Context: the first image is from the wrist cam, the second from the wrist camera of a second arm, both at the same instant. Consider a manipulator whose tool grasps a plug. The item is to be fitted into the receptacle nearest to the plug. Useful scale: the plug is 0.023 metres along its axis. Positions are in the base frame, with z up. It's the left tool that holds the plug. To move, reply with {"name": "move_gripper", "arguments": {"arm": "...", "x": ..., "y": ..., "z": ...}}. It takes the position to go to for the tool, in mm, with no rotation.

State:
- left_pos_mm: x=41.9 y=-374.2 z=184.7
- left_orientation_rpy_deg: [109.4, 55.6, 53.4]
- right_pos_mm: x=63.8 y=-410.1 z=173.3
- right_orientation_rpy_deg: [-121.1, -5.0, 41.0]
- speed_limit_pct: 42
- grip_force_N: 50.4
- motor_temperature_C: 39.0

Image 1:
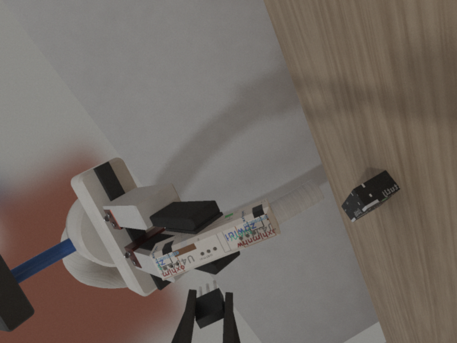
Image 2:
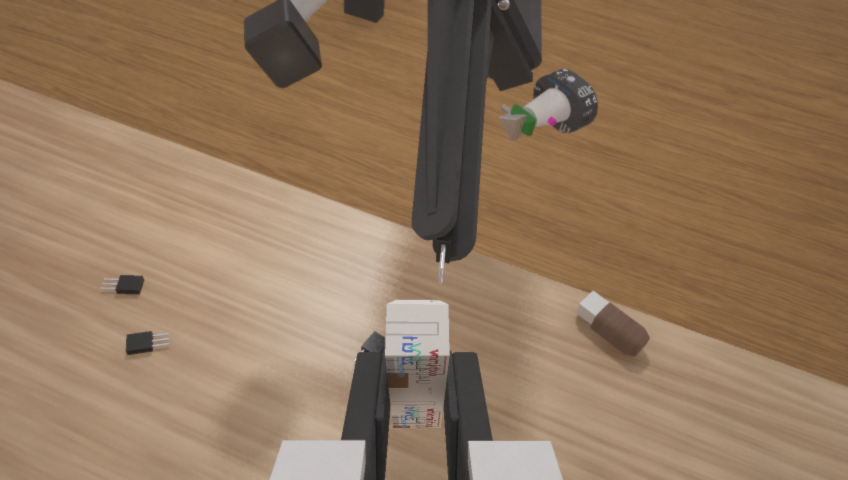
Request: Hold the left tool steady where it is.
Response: {"name": "move_gripper", "arguments": {"arm": "left", "x": 41.9, "y": -374.2, "z": 184.7}}
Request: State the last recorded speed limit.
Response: 42%
